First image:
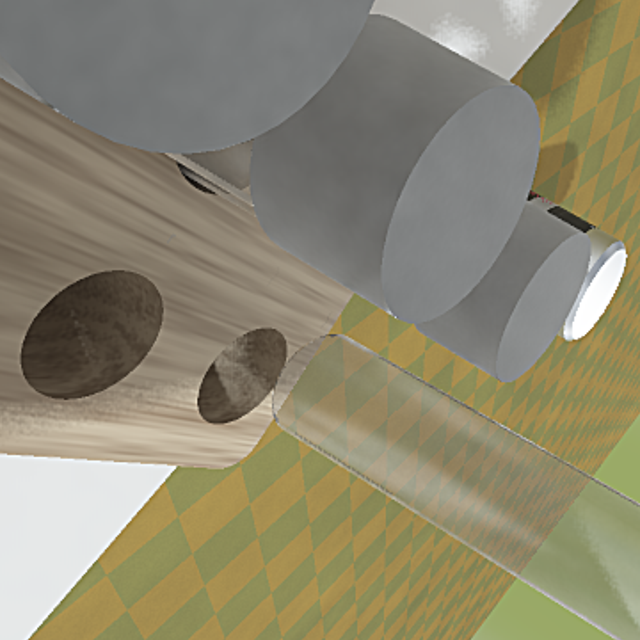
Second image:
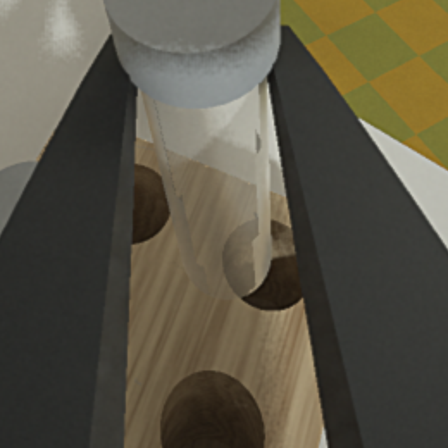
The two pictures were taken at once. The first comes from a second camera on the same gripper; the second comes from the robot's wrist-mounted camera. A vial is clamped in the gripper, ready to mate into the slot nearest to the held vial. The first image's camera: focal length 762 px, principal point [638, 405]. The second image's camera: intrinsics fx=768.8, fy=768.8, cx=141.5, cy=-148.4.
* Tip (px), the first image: [313, 381]
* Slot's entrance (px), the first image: [244, 376]
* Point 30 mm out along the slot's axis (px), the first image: [388, 467]
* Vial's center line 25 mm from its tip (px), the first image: [439, 456]
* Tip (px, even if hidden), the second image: [225, 251]
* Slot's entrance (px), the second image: [267, 262]
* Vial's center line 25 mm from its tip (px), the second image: [218, 197]
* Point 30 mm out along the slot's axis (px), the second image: [277, 186]
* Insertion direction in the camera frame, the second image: [0.03, 0.80, 0.60]
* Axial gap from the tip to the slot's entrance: 15 mm
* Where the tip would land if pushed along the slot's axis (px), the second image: [223, 288]
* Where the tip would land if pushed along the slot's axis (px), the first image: [236, 332]

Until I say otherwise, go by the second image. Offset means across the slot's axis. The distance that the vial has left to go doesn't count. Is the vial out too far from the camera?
No

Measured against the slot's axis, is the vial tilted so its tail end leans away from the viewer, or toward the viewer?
Toward

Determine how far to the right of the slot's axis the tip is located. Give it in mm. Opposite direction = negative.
-8

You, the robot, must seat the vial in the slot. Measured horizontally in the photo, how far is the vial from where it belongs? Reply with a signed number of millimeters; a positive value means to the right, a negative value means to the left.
-8 mm

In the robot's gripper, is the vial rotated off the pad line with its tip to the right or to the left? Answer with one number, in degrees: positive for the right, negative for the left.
2.2

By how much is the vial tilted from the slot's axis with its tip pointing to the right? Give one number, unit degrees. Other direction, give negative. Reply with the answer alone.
3.8

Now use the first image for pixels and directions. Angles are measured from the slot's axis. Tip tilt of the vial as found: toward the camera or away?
As found, the tip is tilted 8.0° away from the camera.

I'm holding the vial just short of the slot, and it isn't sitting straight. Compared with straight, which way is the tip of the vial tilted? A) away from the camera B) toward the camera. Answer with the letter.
A
